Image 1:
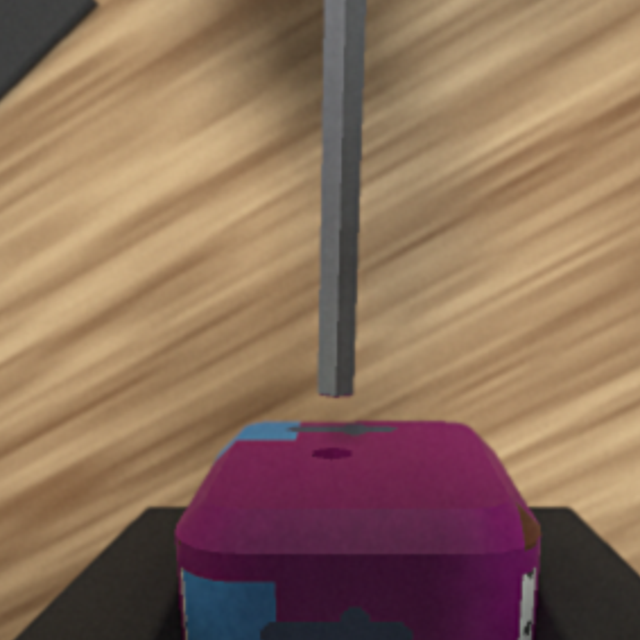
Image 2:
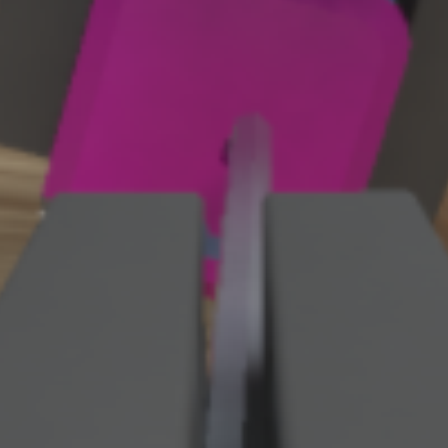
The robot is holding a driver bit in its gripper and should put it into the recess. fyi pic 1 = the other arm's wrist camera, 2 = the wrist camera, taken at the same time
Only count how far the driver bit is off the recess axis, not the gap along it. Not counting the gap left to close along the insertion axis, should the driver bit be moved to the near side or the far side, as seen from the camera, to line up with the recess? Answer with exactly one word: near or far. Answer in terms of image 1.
far

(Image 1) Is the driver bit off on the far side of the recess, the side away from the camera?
No

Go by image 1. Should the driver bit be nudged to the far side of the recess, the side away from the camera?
Yes

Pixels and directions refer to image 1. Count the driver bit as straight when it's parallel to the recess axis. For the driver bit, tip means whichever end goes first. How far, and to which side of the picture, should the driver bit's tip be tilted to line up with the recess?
2° to the right

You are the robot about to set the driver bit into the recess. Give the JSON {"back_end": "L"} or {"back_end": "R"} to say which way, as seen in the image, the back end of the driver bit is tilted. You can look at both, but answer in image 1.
{"back_end": "R"}
